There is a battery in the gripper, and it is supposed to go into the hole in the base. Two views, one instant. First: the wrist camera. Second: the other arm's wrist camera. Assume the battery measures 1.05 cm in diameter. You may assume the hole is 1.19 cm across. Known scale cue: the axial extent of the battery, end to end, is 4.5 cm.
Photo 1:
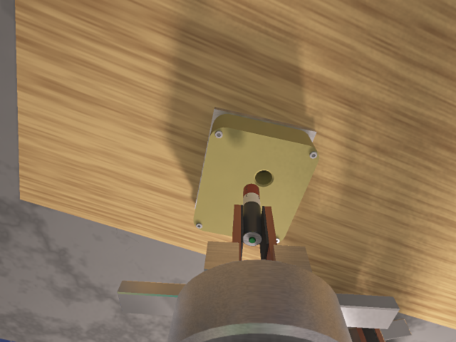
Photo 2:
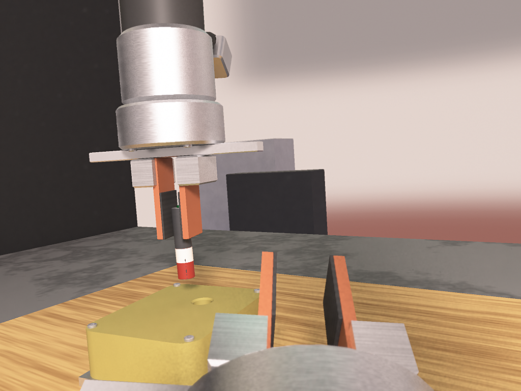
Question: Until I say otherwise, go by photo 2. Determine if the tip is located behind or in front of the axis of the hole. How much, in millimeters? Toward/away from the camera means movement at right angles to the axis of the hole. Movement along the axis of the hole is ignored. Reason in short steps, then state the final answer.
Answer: Photo 2: tip at [186, 277], hole at [202, 301]
Photo 1: tip at [251, 190], hole at [263, 178]
Let g be the gap along the axis, d the offset away from photo 2's camera, and s the offset to the right in photo 2
s ≈ -8.4 mm
In photo 2 it looks 15.2 mm out along the axis: 0.95 g + 0.3 d = 15.2
In photo 1 it looks 6.4 mm out along the axis: 0.54 g - 0.83 d - 0.17 s = 6.4
Solving: g = 14.8 mm, d = 3.7 mm
Answer: behind, 3.7 mm
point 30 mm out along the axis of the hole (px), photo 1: [267, 205]
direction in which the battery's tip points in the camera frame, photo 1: [0.06, -0.50, 0.86]
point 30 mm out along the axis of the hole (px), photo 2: [198, 253]
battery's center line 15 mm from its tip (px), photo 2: [184, 253]
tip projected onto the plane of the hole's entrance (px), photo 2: [188, 300]
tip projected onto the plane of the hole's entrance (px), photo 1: [250, 177]
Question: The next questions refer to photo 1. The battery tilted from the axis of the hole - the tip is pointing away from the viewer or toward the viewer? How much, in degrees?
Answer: 0°
